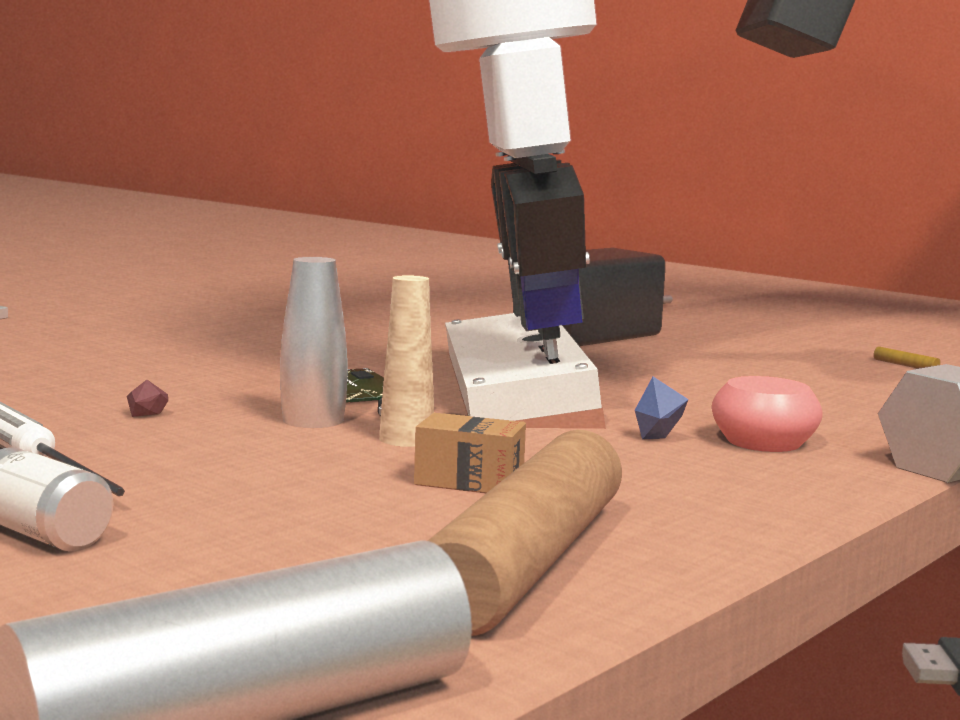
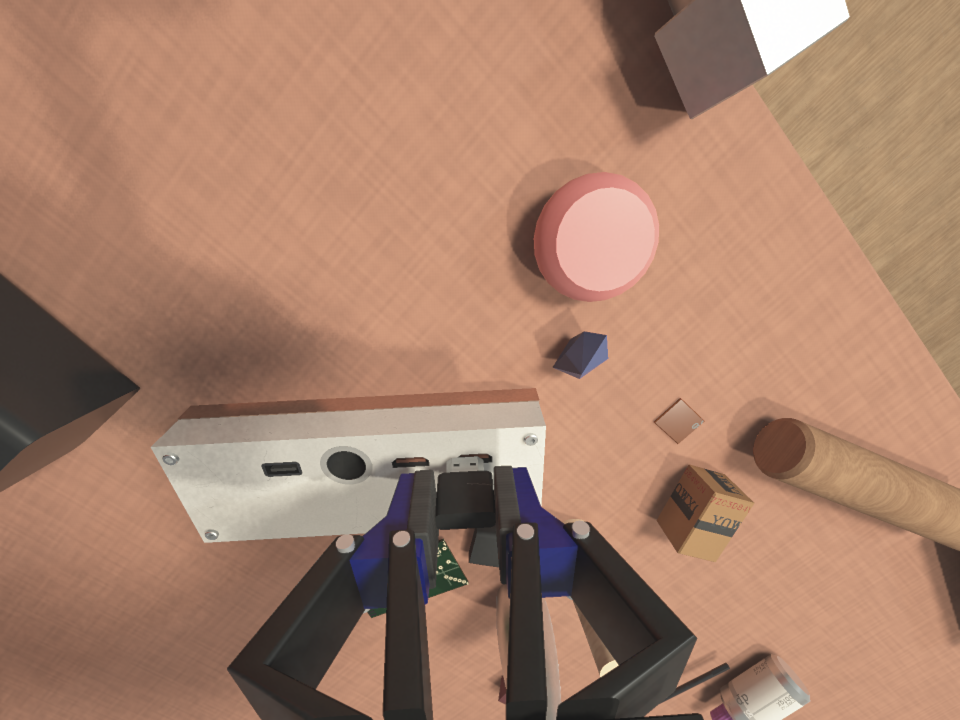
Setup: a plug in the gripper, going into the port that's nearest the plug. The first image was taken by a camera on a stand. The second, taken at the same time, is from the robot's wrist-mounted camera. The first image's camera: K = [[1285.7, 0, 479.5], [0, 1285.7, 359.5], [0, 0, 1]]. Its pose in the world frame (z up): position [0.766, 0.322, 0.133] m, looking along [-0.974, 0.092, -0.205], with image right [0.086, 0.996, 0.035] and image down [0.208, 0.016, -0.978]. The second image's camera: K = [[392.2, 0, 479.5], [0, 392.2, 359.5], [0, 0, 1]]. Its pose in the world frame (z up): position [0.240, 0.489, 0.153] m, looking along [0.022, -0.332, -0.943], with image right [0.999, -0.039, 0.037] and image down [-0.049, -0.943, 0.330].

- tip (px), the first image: [551, 355]
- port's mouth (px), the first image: [553, 359]
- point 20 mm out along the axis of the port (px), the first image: [547, 313]
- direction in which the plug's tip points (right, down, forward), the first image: [0.12, 0.97, 0.22]
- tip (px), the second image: [465, 461]
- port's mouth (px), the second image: [474, 458]
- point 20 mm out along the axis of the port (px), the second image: [475, 499]
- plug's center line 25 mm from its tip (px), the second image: [465, 514]
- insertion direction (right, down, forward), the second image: [-0.04, -0.48, 0.88]
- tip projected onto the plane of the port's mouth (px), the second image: [465, 459]
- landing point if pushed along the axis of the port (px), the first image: [552, 358]
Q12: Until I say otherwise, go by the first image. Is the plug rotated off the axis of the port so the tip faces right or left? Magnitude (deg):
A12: 0 degrees
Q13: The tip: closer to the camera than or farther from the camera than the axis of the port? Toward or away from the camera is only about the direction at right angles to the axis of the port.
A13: farther
